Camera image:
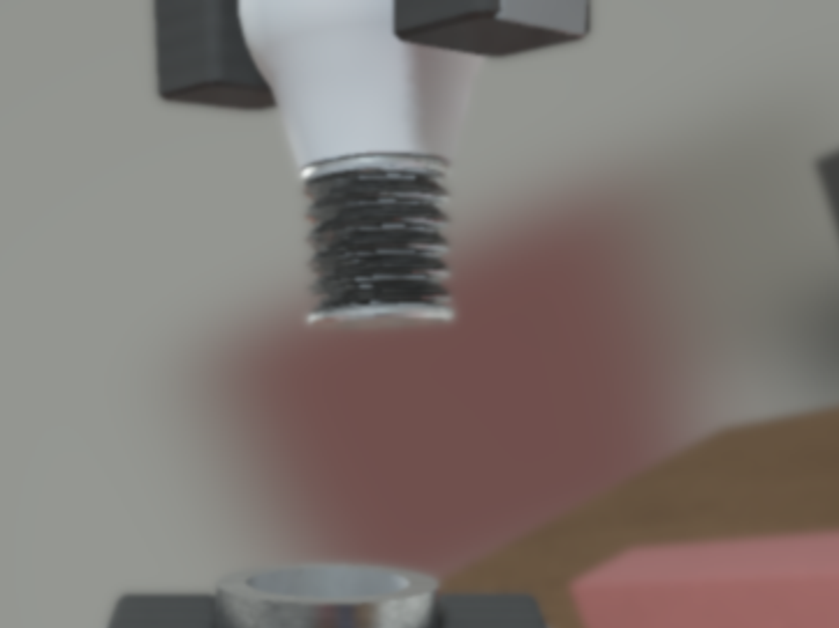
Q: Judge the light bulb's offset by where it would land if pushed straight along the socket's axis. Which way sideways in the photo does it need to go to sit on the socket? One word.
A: left
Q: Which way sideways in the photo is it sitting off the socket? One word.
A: right
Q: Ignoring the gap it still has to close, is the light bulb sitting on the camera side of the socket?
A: No
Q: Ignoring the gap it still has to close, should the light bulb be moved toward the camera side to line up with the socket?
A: Yes
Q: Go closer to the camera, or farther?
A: Closer.
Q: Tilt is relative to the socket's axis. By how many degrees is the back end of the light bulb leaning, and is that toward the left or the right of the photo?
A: 3°, toward the left.
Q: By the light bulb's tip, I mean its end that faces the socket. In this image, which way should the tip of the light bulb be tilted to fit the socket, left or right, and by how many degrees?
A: Left, 3 degrees
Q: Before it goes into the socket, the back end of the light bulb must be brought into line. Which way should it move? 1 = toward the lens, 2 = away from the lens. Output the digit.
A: 1
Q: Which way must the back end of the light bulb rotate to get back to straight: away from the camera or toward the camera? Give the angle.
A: Toward the camera, 3°
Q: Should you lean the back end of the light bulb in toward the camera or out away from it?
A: toward
